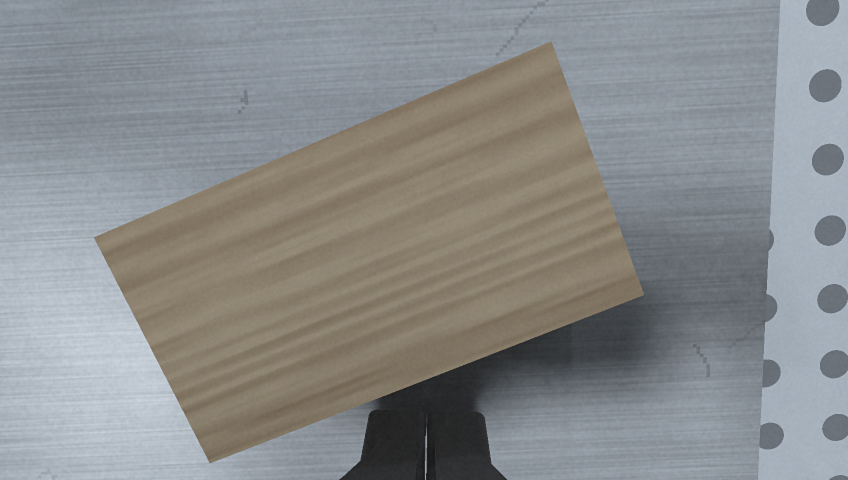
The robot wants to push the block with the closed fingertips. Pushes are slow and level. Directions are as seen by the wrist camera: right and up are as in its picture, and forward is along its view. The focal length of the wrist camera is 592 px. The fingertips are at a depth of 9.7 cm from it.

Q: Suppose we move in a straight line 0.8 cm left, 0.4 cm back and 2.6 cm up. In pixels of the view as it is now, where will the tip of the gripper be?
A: (371, 276)

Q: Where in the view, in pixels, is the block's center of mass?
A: (382, 239)

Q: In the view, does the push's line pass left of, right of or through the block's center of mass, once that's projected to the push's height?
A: Left of it

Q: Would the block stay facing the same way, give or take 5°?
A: No
